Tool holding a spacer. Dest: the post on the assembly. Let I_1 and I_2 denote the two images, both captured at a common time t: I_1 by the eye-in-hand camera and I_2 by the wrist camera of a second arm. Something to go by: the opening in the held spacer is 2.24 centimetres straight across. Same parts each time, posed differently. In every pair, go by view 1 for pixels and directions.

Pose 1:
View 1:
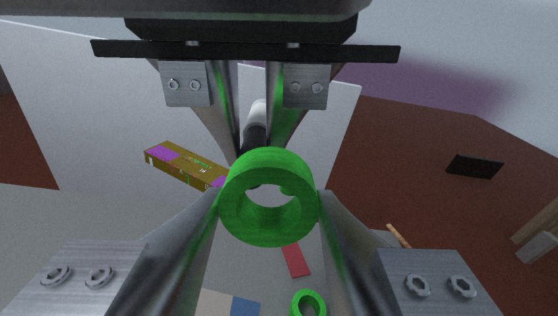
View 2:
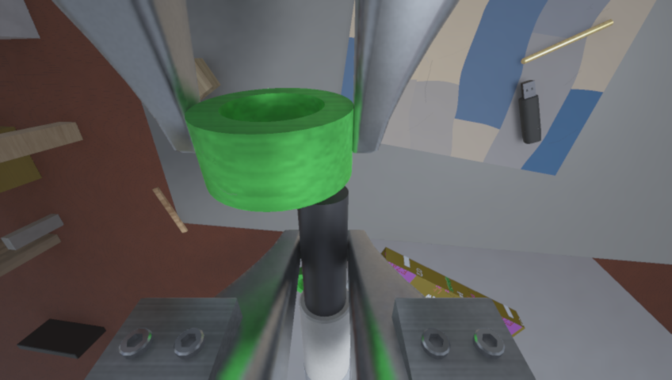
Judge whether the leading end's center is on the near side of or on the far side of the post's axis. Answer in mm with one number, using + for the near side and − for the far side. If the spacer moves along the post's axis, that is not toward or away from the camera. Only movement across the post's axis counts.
+2.4
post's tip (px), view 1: (248, 177)
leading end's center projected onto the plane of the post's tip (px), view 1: (271, 175)

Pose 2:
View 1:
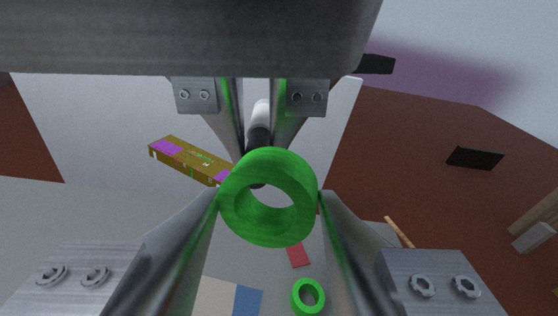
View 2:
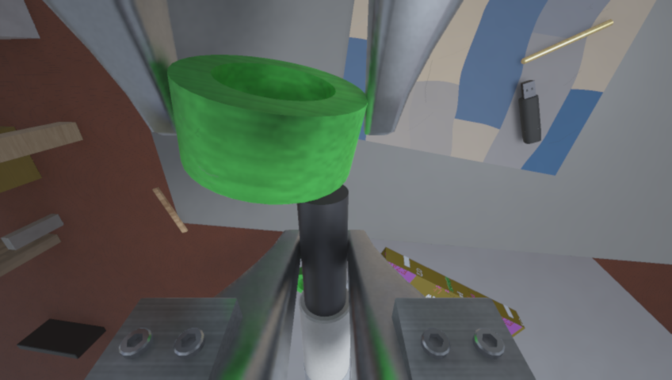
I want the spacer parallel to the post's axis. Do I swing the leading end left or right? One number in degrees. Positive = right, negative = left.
-12
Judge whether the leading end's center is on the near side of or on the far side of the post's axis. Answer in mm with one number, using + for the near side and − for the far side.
+7.8
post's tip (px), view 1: (253, 178)
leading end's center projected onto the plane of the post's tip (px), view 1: (275, 167)

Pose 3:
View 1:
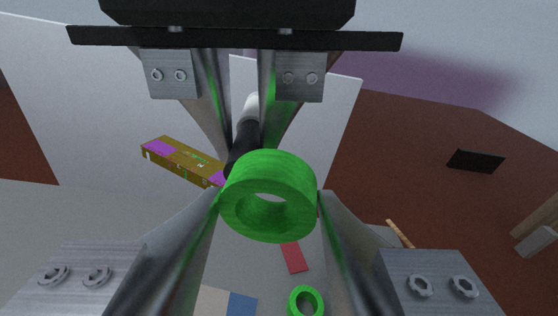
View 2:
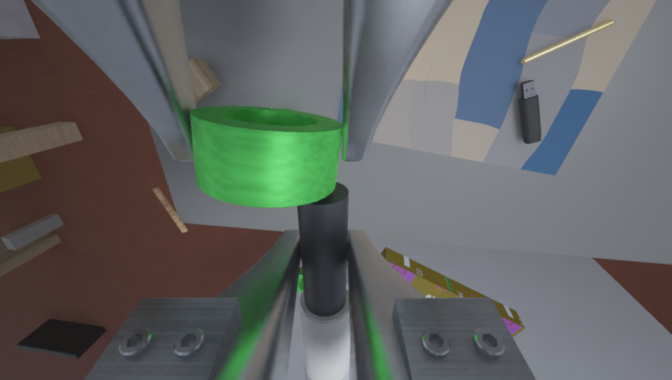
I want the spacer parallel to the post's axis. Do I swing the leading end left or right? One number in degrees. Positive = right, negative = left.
-6
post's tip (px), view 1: (239, 174)
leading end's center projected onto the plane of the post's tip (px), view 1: (273, 178)
